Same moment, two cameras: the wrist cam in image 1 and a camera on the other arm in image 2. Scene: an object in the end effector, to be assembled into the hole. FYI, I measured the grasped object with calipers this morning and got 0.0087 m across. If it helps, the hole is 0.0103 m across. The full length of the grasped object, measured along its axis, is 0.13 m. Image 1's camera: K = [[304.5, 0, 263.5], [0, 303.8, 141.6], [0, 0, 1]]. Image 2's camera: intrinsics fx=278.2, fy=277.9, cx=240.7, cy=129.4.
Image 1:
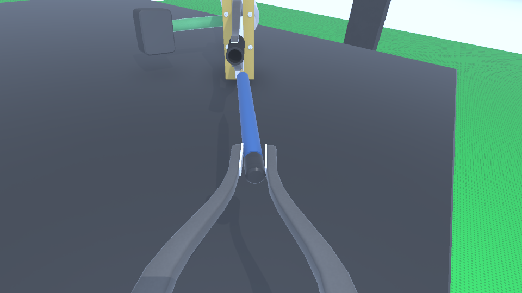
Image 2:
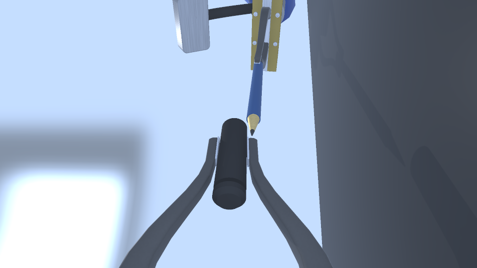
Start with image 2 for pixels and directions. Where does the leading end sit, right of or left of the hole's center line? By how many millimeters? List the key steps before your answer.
Leading end at (251, 135), hole at (234, 128)
Gap along the axis ≈ 0.2 mm
Pushed straight in, it lands at (251, 135)
Its miss has a component of 17.6 px right
Scale that way ≈ 1.81 px/mm
Offset = 17.6 / 1.81 = 9.7 mm
So: right, 9.7 mm

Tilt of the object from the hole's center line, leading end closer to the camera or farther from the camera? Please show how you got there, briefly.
Leading end at (251, 135)
50 mm back along its center line: (255, 96)
If it were straight, that would be at (251, 92)
The difference has a component of 3.9 px farther from the camera
At about 1.25 px/mm, that's 3.9 / 1.25 = 3.1 mm
Its tail end leans asin(3.1 / 50) = 4° that way, so its leading end points closer to the camera
So: closer

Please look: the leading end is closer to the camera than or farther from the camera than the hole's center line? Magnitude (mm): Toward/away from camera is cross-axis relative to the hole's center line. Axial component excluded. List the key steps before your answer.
Image 2: leading end at (251, 135), hole at (234, 128)
Image 1: leading end at (241, 69), hole at (235, 56)
Let g be the gap along the axis, d the offset away from image 2's camera, and s the offset to the right in image 2
s ≈ 9.7 mm
In image 2 it looks -3.2 mm out along the axis: 0.58 g - 0.81 d + 0.04 s = -3.2
In image 1 it looks 6.4 mm across the axis (right is positive): 0.98 d + 0.19 s = 6.4
Solving: g = 0.3 mm, d = 4.6 mm
So: farther, 4.6 mm

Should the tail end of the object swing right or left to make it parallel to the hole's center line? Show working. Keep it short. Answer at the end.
Leading end at (251, 135)
50 mm back along its center line: (255, 96)
If it were straight, that would be at (251, 92)
The difference has a component of 4.1 px right
At about 1.42 px/mm, that's 4.1 / 1.42 = 2.9 mm
Its tail end leans asin(2.9 / 50) = 3° that way, so its leading end points left
So: left
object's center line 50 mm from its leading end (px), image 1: (245, 96)
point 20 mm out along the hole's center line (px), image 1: (233, 63)
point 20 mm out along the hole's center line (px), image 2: (236, 109)
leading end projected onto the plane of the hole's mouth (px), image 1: (241, 69)

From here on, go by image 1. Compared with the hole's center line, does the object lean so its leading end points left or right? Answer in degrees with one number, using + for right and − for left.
-4

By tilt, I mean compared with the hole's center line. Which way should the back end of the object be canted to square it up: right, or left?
It should be canted left.
